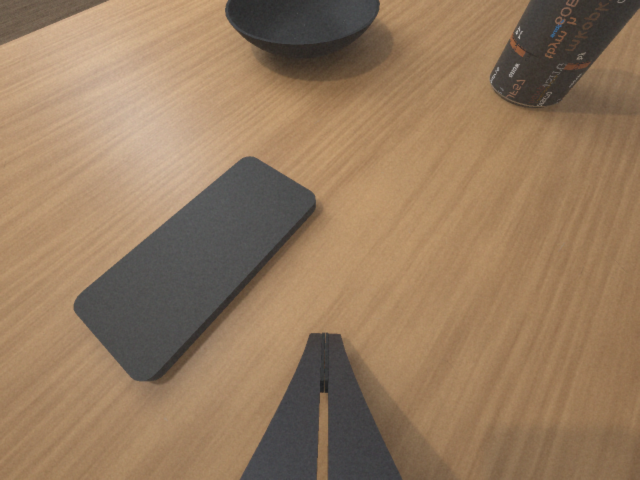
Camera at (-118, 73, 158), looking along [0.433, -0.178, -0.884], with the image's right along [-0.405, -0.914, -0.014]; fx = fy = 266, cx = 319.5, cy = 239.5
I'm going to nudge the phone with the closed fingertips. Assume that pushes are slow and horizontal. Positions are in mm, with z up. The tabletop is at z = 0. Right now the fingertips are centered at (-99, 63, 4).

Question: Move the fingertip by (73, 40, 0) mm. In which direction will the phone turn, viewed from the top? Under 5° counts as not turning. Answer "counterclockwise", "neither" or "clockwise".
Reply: neither

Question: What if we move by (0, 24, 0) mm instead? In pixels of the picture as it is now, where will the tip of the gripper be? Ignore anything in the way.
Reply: (284, 357)
